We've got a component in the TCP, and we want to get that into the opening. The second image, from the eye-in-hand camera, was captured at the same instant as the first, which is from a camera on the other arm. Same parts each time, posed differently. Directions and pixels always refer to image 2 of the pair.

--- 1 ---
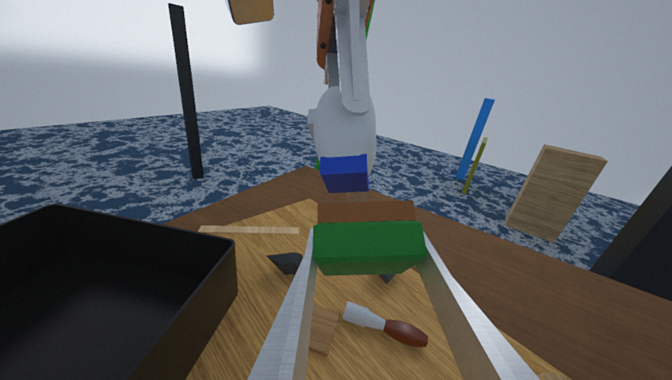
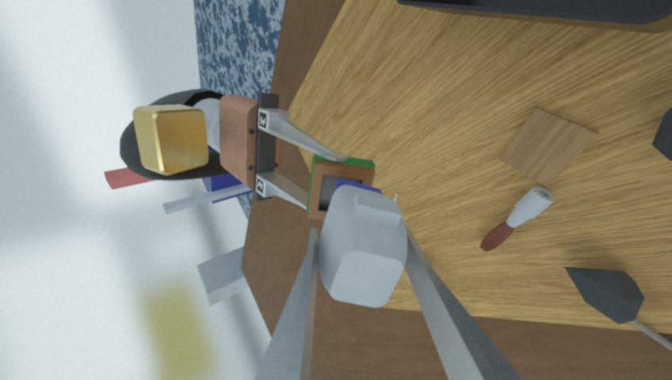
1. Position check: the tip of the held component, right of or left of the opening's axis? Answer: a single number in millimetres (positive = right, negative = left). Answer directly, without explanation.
7.6

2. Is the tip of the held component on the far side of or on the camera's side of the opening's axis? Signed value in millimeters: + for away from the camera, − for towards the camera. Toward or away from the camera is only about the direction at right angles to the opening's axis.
-5.0

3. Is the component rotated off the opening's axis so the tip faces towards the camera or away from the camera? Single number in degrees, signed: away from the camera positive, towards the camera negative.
-2

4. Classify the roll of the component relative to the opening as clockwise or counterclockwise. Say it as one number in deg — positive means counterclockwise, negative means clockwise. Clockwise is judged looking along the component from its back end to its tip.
-7

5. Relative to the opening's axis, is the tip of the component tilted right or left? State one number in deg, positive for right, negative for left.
1
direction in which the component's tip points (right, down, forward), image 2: [-0.01, -0.43, 0.90]

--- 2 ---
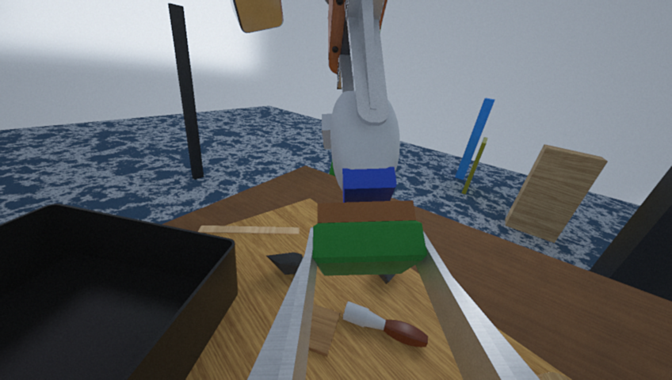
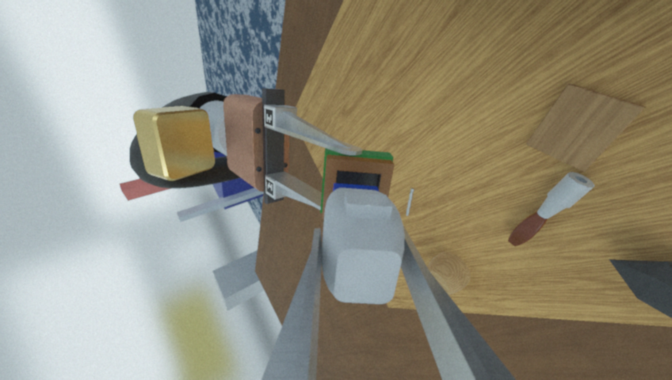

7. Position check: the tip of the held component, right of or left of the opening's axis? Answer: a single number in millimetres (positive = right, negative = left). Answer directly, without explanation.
-3.2

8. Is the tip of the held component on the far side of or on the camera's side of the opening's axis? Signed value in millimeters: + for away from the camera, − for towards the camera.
2.4

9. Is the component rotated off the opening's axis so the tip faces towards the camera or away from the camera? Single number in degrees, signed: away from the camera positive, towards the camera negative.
0

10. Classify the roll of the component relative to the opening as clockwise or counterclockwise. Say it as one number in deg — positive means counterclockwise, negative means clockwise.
0

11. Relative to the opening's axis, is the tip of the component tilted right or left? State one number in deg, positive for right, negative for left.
-1
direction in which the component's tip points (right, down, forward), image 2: [-0.02, -0.39, 0.92]

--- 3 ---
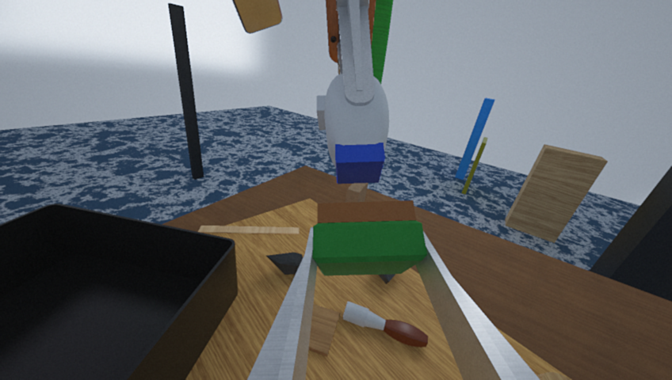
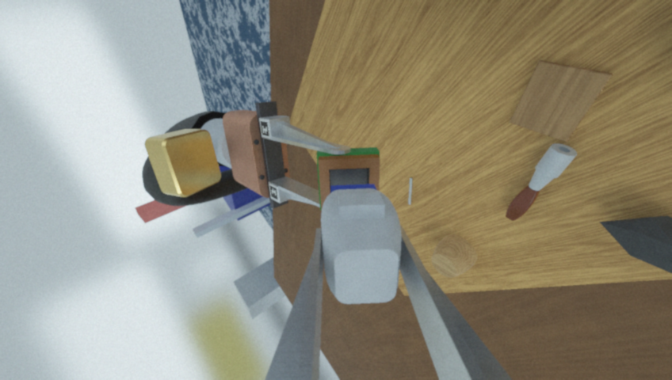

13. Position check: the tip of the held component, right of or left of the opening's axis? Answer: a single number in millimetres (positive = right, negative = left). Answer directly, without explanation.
0.0

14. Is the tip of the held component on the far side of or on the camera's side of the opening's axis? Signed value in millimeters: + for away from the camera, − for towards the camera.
0.0

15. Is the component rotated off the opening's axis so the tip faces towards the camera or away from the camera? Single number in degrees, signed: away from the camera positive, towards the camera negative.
0

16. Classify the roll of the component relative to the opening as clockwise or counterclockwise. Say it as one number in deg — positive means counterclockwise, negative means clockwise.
0

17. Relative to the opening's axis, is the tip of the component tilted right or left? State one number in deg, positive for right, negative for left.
0
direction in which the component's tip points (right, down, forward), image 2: [-0.02, -0.39, 0.92]

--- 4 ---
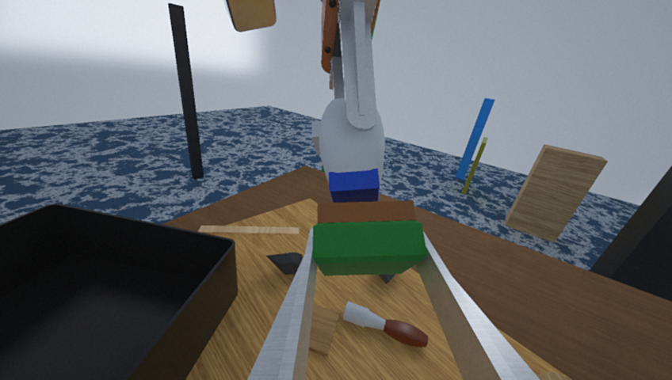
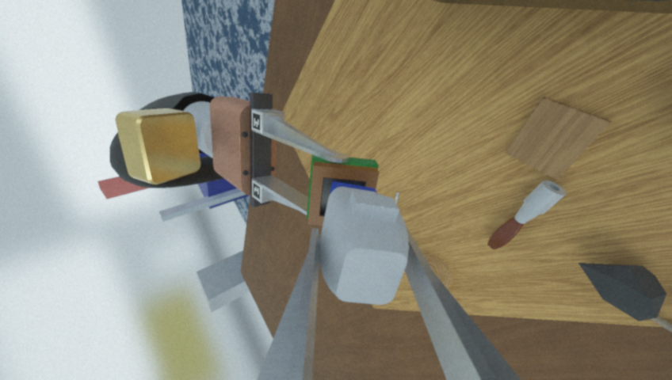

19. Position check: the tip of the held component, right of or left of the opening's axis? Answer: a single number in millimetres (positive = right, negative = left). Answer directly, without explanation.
3.5

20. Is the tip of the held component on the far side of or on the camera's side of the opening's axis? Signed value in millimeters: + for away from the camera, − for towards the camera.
-1.6

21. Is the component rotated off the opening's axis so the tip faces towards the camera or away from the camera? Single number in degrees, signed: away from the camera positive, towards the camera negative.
-1

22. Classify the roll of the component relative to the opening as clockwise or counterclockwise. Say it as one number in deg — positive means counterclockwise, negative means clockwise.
-5

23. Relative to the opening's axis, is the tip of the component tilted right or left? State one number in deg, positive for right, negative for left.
-2
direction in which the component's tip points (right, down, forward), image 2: [-0.08, -0.39, 0.92]

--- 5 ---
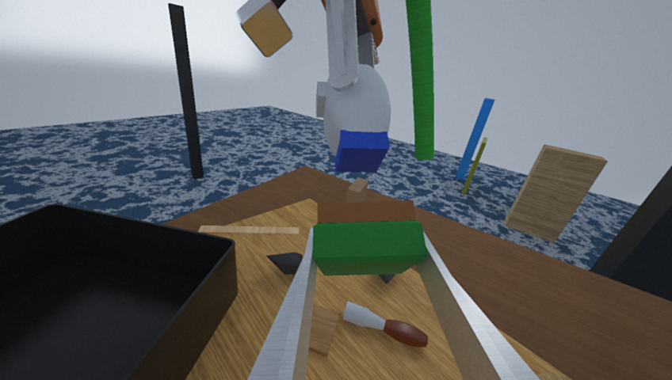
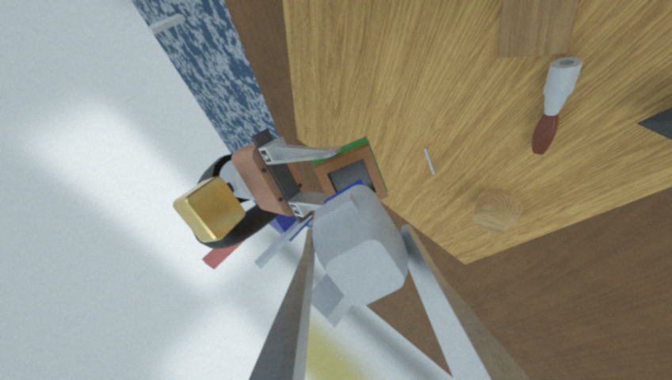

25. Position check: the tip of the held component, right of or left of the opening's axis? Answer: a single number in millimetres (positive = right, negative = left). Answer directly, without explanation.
-2.1

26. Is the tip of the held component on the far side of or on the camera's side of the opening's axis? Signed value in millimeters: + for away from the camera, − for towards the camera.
1.7

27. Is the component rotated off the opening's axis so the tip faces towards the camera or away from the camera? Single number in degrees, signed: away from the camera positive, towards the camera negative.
2

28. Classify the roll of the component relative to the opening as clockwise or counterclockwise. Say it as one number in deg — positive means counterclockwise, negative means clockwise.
9

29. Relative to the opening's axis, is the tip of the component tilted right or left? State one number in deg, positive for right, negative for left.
0
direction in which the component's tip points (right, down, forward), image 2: [-0.01, -0.35, 0.94]

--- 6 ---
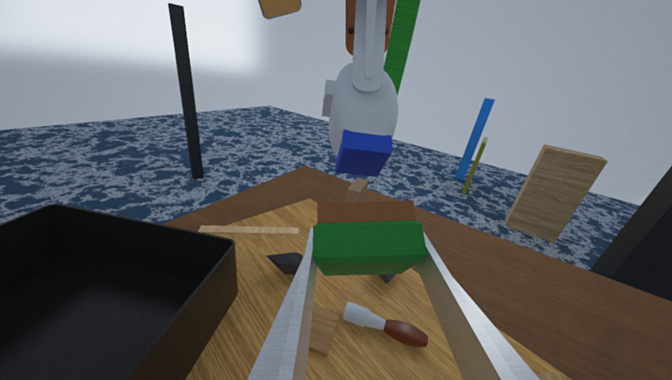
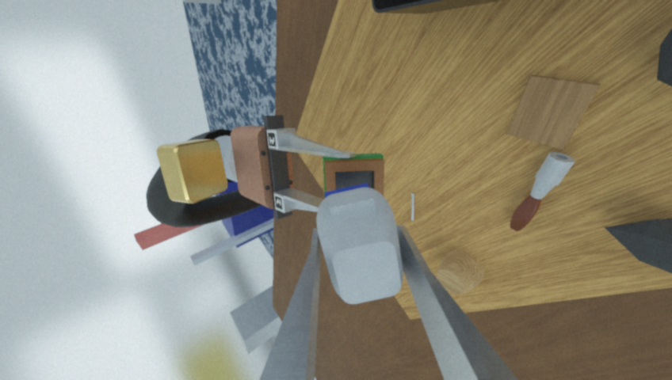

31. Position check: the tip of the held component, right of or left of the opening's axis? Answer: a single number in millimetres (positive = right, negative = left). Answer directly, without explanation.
-5.5

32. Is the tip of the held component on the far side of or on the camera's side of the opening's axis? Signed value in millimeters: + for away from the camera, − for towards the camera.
0.1

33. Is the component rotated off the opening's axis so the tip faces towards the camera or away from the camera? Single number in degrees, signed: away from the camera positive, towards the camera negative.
-4

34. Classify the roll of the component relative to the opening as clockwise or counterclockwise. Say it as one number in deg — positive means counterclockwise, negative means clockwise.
10

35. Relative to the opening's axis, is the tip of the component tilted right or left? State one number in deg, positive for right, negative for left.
-1
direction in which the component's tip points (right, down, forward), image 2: [-0.05, -0.34, 0.94]
